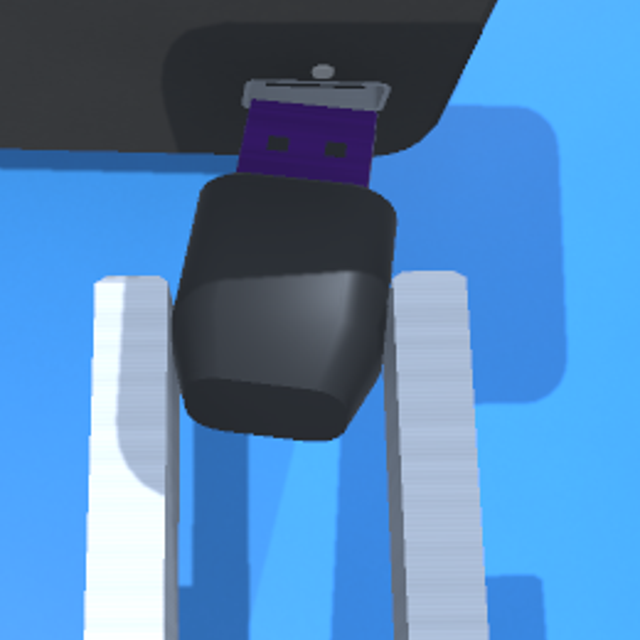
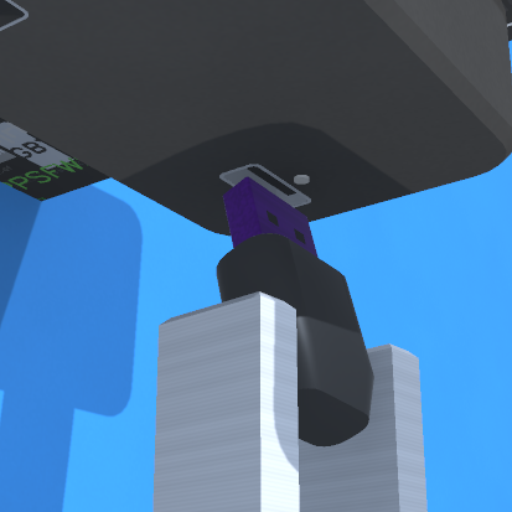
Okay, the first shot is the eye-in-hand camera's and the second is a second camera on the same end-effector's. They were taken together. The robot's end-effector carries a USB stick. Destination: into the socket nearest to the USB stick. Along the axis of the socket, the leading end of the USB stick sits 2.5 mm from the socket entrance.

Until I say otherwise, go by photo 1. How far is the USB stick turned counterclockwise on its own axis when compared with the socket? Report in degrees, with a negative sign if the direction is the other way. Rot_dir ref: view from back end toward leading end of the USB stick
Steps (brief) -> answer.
Across its leading end, its midline runs from [250, 113] to [376, 126]
Matched to the socket, that would run from [251, 109] to [375, 131]
So it's rolled about 6° counterclockwise
So: 6
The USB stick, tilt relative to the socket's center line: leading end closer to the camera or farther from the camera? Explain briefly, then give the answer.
If it were straight, the USB stick would be seen about 65° from end-on
It's seen about 45° from end-on
Its back end leans 65 - 45 = 20° closer to the camera, so its leading end points farther from the camera
So: Farther
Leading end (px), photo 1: [313, 120]
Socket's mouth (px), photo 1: [315, 96]
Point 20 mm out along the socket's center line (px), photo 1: [320, 295]
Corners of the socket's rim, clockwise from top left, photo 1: [251, 81], [386, 85], [376, 109], [246, 106]
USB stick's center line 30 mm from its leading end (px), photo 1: [270, 379]
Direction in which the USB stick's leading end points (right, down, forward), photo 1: [0.15, -0.76, 0.63]
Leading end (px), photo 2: [265, 205]
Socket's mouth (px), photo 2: [266, 188]
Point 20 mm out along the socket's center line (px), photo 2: [267, 334]
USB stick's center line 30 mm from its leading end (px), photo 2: [311, 395]
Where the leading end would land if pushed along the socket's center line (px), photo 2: [265, 187]
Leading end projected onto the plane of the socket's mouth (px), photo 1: [312, 96]
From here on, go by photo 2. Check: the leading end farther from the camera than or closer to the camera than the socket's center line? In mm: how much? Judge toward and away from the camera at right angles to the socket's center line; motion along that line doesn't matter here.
Closer, 0.2 mm
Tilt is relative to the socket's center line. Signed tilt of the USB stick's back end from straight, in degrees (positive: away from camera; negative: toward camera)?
-19°
